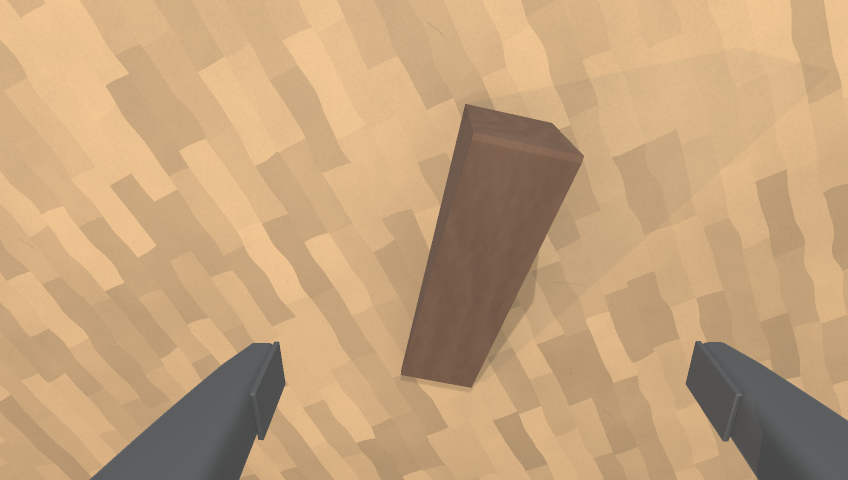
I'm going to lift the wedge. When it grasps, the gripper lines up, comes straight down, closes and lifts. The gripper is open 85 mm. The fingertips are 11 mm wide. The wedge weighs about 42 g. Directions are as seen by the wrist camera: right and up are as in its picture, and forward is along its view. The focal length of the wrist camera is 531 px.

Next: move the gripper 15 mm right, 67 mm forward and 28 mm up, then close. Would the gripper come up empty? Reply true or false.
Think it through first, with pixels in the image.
Open fingertips: [379, 233] and [633, 231]
Their height above the table: 11 mm
Way in: clear.
The fingers overlap it by 20 mm from their tips.
Width at the pads: 31 mm
Once gripped, the pads press on it about 10° from head-on.
Weight: about 42 g
Center of mass: [482, 237], 1 mm horizontally from the middle of where it's gripped
The pads can hold that.
Answer: false

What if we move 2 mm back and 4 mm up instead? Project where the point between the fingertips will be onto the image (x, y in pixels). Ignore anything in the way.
[485, 346]

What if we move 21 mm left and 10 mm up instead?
[384, 314]

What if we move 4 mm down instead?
[484, 380]

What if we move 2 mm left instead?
[476, 362]
